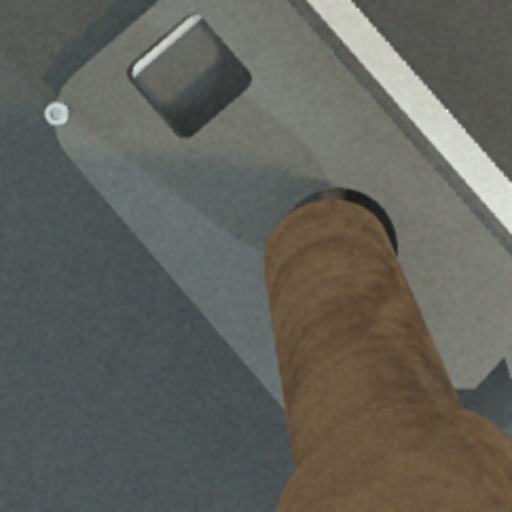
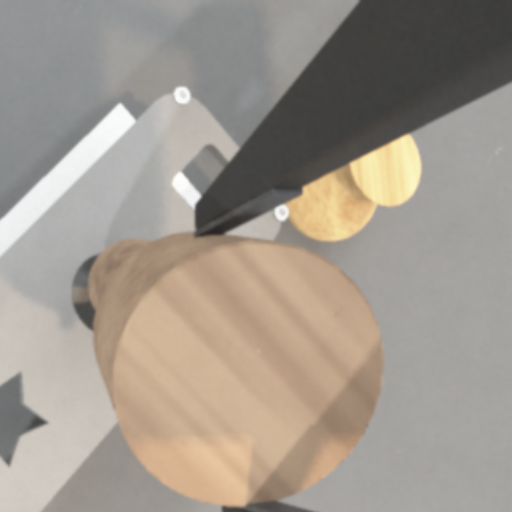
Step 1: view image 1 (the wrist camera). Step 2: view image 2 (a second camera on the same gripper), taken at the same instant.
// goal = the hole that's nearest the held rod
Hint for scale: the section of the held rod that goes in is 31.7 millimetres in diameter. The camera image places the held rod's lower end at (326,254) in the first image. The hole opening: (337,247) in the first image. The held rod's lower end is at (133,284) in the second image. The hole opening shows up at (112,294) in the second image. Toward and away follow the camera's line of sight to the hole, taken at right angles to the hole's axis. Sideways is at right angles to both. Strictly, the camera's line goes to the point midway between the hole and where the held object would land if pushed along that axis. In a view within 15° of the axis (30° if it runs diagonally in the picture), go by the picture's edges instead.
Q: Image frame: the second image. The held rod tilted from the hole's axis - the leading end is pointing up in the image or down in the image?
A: up

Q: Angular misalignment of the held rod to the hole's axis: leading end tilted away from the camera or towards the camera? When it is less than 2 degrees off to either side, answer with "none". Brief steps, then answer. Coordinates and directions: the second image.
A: Leading end at (133,284)
50 mm back along its center line: (158,305)
If it were straight, that would be at (205,254)
The difference has a component of 55.7 px towards the camera
At about 3.24 px/mm, that's 55.7 / 3.24 = 17.2 mm
Its rear end leans asin(17.2 / 50) = 20° that way, so its leading end points away from the camera
Final answer: away

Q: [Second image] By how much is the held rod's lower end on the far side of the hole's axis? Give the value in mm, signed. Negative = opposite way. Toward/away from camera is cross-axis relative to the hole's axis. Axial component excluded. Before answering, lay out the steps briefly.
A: The second image: leading end at (133,284), hole at (112,294)
The first image: leading end at (326,254), hole at (337,247)
Let g be the gap along the axis, d the offset away from the second image's camera, and s the offset downward in the second image
s ≈ -0.6 mm
In the second image it looks 8.0 mm out along the axis: 0.4 g + 0.92 d = 8.0
In the first image it looks 2.9 mm out along the axis: 0.22 g - 0.64 d - 0.74 s = 2.9
Solving: g = 16.1 mm, d = 1.7 mm
Final answer: 1.7
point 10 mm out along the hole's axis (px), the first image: (333,255)
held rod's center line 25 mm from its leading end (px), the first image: (341,305)
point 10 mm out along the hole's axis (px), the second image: (123,290)
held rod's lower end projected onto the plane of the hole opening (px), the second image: (115,291)
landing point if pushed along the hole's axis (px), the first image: (334,242)
